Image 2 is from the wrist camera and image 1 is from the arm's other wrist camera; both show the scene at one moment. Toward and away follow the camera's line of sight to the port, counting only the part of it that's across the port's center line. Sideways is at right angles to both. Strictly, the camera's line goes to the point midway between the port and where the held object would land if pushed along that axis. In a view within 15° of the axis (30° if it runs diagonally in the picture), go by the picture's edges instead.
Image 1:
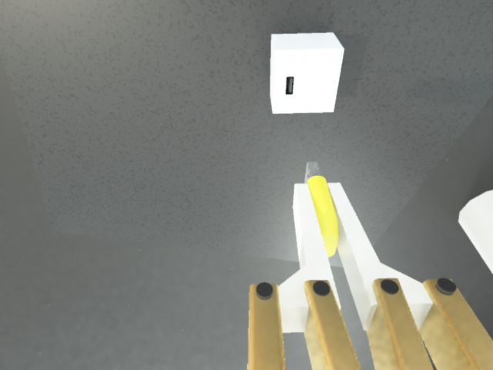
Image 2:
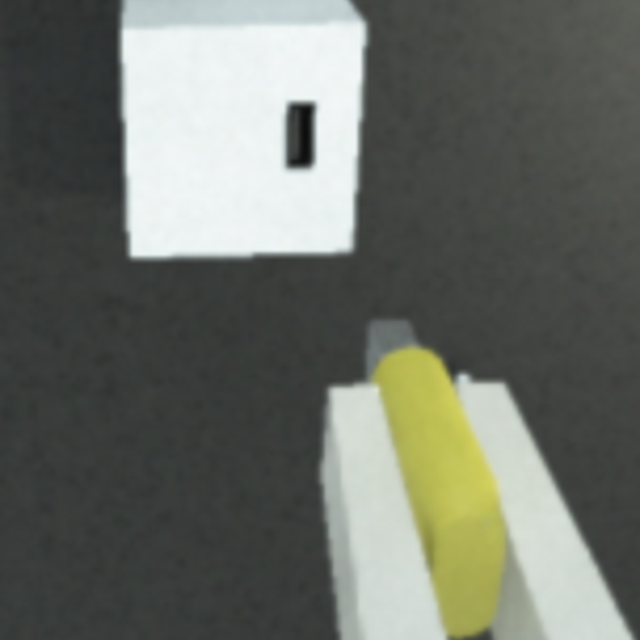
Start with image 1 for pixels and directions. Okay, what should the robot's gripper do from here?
It's lined up and straight, so push it straight in.
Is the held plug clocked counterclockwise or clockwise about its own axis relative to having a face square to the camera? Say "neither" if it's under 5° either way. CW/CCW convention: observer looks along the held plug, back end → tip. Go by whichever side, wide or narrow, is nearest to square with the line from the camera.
clockwise
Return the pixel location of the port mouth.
x=289, y=85
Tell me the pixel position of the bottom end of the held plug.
x=310, y=172
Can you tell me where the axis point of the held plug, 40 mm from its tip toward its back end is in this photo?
x=327, y=243
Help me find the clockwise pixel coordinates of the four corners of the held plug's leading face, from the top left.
x=306, y=161, x=317, y=161, x=314, y=182, x=304, y=182
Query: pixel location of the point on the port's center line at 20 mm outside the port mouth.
x=293, y=99
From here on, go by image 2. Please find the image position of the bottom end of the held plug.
x=384, y=364
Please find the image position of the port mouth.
x=300, y=136
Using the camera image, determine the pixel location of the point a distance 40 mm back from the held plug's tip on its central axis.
x=463, y=570
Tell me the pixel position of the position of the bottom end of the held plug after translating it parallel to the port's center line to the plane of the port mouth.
x=300, y=136
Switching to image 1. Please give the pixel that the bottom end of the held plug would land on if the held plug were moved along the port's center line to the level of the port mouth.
x=289, y=85
